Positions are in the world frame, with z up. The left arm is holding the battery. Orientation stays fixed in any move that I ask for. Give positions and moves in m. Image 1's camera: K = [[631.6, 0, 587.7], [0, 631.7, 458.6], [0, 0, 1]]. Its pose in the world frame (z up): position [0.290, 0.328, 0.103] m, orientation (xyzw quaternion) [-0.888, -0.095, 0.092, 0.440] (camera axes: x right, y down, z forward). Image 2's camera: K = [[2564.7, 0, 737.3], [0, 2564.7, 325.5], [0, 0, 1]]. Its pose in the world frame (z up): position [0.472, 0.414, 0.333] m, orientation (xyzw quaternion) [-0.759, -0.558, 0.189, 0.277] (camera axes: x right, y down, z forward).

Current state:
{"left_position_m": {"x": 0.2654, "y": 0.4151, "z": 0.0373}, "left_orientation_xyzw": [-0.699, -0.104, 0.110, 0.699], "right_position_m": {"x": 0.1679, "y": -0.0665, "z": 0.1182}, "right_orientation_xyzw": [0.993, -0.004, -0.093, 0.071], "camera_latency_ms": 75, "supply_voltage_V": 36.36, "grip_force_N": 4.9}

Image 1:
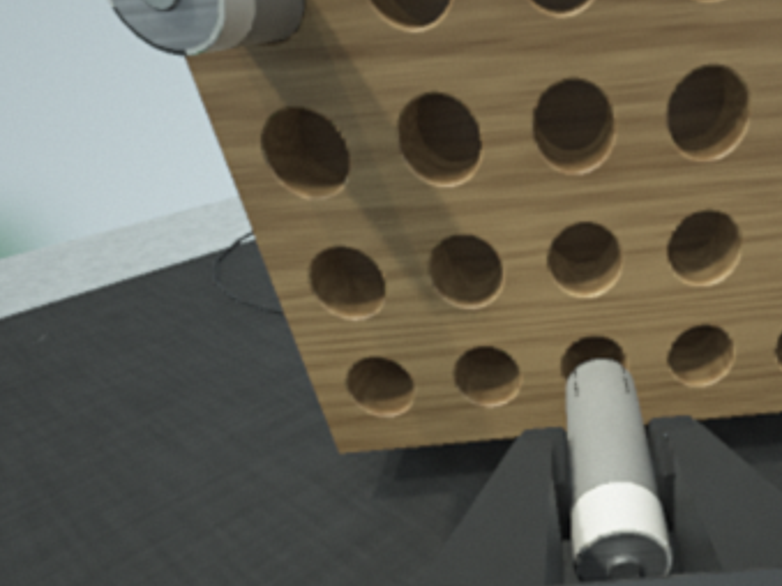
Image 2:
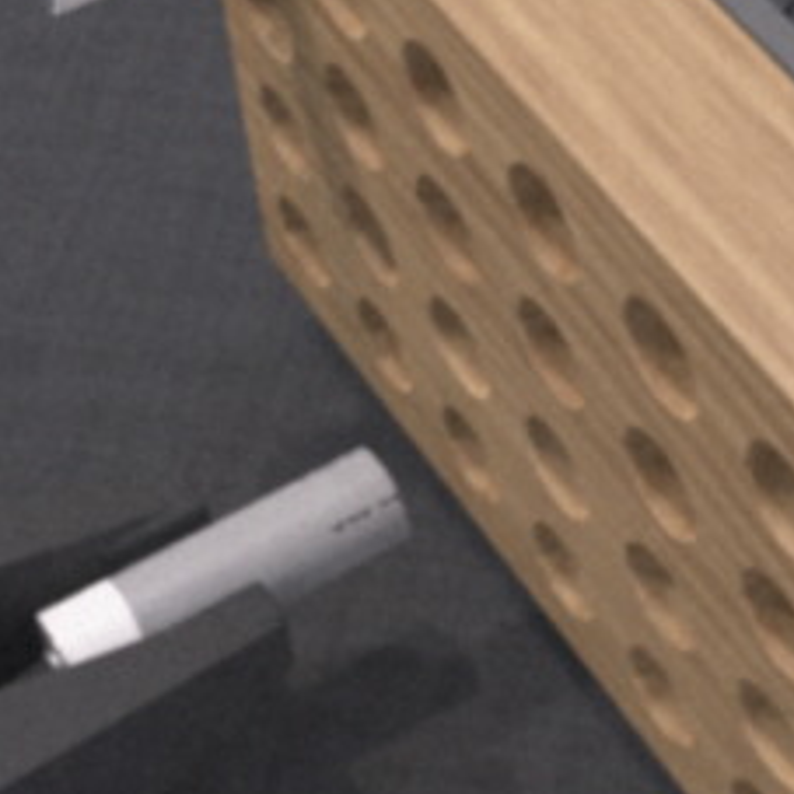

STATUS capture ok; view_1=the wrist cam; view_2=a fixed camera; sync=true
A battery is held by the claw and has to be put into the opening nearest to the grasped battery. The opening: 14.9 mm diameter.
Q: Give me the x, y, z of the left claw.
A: {"x": 0.2654, "y": 0.4151, "z": 0.0373}

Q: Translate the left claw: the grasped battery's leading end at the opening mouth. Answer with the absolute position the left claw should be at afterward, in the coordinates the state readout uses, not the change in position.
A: {"x": 0.2607, "y": 0.4283, "z": 0.0352}

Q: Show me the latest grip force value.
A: 4.9 N
